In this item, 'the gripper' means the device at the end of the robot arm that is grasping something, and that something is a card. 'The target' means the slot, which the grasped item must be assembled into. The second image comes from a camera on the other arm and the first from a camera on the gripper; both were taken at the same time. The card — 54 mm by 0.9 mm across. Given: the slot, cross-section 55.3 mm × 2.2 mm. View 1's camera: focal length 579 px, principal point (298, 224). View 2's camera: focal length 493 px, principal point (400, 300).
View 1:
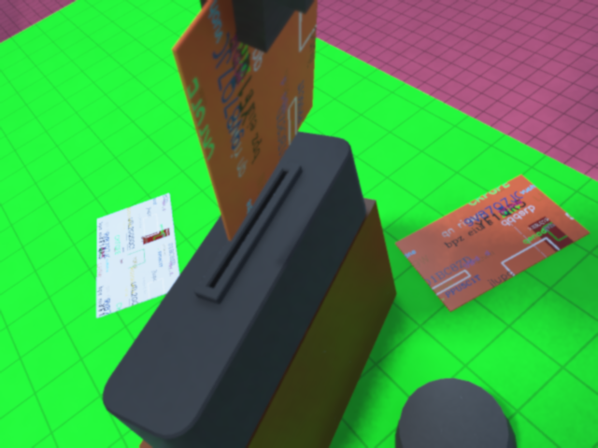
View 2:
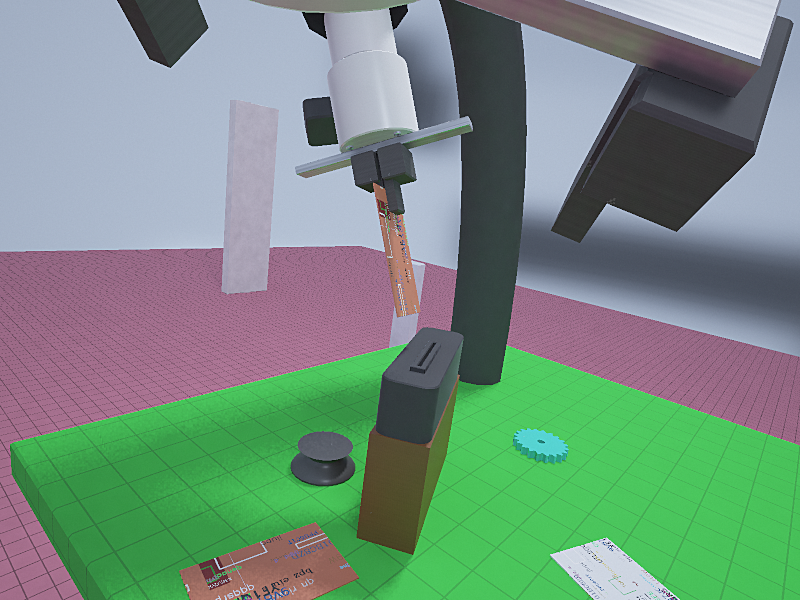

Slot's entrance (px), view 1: (250, 224)
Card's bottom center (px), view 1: (272, 170)
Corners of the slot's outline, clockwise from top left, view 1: (282, 169), (287, 170), (213, 286), (208, 285)
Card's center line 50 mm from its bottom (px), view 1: (264, 69)
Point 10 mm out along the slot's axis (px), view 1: (241, 205)
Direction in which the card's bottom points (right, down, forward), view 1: [0.00, 0.39, 0.92]
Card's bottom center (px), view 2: (409, 314)
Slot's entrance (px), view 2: (427, 352)
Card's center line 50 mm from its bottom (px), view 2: (396, 242)
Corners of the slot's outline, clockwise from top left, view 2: (433, 341), (436, 342), (420, 365), (417, 365)
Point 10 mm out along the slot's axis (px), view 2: (429, 339)
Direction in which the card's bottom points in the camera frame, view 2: [0.18, 0.98, -0.02]
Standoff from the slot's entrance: 25.9 mm
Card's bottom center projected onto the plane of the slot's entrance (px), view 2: (404, 350)
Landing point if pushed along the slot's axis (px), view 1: (293, 222)
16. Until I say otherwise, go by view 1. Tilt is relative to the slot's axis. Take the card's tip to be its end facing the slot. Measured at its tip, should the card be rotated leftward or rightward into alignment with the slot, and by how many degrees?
Rightward, 7°
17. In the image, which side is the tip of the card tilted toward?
Left
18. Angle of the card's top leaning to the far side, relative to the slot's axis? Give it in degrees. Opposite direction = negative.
-22
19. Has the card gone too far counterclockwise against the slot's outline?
No
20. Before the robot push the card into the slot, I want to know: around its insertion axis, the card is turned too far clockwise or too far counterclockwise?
Too far clockwise
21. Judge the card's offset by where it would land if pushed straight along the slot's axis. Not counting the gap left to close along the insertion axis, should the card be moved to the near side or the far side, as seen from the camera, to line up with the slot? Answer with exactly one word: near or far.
far
